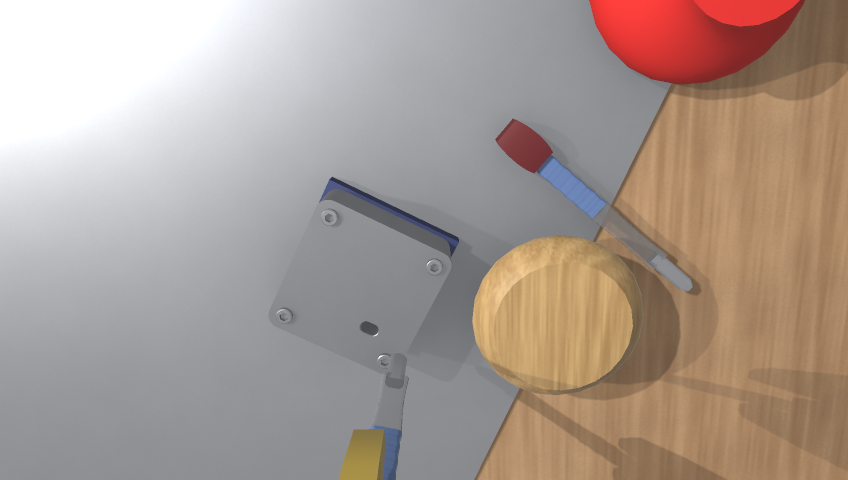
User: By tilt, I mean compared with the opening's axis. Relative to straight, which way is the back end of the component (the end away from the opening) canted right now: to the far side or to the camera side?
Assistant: Camera side

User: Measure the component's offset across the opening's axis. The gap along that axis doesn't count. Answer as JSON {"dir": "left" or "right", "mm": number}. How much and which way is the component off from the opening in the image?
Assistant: {"dir": "right", "mm": 11.7}

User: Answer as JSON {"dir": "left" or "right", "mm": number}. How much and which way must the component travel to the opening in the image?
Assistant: {"dir": "left", "mm": 11.7}

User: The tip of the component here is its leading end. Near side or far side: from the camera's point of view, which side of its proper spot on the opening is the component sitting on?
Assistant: Far side

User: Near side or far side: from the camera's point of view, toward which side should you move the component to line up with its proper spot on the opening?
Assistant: Near side

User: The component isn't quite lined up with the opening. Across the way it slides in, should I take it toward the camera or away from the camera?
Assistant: toward

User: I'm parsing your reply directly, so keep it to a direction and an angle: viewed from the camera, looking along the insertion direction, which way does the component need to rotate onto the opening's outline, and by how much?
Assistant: clockwise 15.5°
